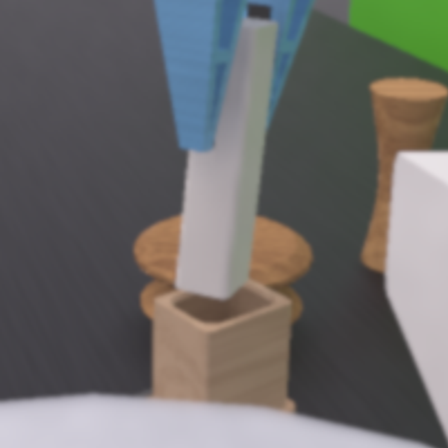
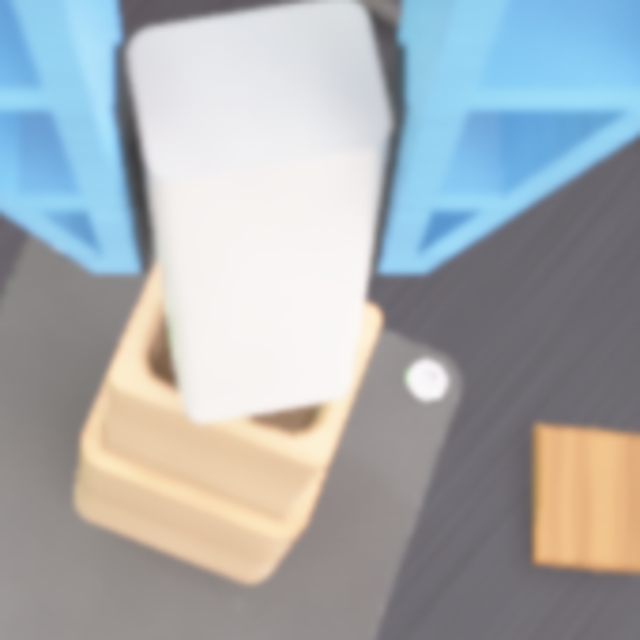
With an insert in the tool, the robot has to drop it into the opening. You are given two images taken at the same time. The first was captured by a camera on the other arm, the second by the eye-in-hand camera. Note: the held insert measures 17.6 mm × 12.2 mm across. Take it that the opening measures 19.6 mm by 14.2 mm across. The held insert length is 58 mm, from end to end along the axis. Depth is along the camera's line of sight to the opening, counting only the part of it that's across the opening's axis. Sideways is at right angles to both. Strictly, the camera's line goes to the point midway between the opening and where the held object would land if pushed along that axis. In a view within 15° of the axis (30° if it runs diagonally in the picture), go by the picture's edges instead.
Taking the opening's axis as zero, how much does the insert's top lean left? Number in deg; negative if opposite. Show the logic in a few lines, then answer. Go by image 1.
Bottom at (212, 282)
50 mm back along its center line: (236, 59)
If it were straight, that would be at (218, 63)
The difference has a component of 18.0 px right
At about 4.79 px/mm, that's 18.0 / 4.79 = 3.8 mm
Its top leans asin(3.8 / 50) = 4° that way, so its bottom points left
=> -4
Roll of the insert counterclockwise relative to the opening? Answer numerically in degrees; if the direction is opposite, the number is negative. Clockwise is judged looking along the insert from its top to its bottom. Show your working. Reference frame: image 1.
Across its bottom, its midline runs from (186, 276) to (238, 288)
Matched to the opening, that would run from (195, 273) to (230, 291)
So it's rolled about 31° counterclockwise
=> 31
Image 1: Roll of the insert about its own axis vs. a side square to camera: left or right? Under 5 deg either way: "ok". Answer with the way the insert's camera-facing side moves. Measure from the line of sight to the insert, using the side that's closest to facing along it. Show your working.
Across its bottom, its midline runs from (186, 276) to (238, 288)
Square to the camera, that would run from (185, 279) to (240, 286)
So it's rolled about 17° left
=> Left
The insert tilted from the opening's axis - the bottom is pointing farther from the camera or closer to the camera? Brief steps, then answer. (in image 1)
If it were straight, the insert would be seen about 64° from end-on
It's seen about 71° from end-on
Its top leans 71 - 64 = 7° farther from the camera, so its bottom points closer to the camera
=> Closer
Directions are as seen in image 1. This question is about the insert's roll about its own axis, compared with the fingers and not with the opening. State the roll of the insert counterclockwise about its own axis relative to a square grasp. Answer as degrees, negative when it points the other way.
10
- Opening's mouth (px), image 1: (222, 300)
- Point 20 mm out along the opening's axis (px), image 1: (225, 217)
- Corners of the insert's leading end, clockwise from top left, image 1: (172, 287), (199, 266), (250, 277), (226, 300)
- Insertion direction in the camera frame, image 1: [0.00, 0.95, 0.31]
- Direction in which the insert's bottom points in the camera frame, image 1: [-0.08, 0.97, 0.21]
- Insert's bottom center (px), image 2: (259, 355)
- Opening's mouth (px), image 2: (247, 346)
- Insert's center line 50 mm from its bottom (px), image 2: (258, 139)
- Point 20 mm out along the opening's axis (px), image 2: (274, 279)
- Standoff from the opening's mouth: 4.0 mm
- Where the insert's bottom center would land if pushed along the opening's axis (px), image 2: (253, 367)
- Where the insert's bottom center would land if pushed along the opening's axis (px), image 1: (212, 299)
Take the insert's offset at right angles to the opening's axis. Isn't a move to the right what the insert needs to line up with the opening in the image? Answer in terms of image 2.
No
